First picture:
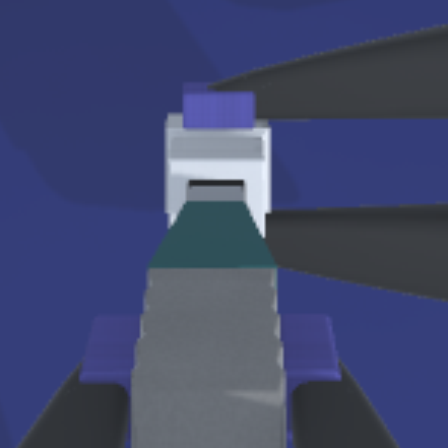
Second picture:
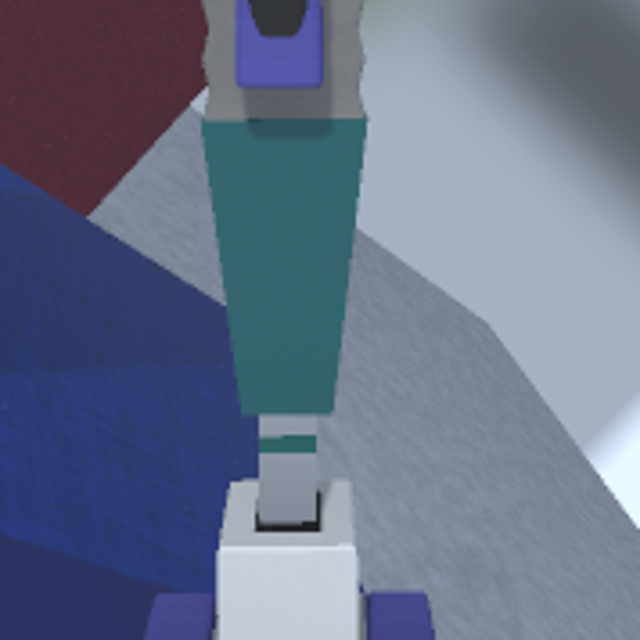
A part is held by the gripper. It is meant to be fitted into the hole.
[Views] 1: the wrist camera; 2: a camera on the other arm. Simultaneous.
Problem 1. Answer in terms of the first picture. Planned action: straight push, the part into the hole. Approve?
Yes. It's lined up and straight, so guide it straight in.

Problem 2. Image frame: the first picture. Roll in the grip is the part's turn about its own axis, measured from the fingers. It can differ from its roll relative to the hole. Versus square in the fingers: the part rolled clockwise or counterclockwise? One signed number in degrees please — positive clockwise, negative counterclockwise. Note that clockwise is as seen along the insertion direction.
0
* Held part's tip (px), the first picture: (216, 201)
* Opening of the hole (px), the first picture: (216, 199)
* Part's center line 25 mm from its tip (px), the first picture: (214, 260)
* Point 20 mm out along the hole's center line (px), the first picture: (215, 244)
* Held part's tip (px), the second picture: (289, 504)
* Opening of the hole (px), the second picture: (289, 511)
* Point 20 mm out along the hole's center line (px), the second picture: (287, 343)
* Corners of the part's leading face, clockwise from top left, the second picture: (264, 487), (315, 487), (315, 522), (260, 522)
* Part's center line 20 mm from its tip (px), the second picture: (287, 337)
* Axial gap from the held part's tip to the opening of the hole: 0.8 mm
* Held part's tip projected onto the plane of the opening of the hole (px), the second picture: (289, 511)
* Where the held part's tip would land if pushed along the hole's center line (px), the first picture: (216, 199)
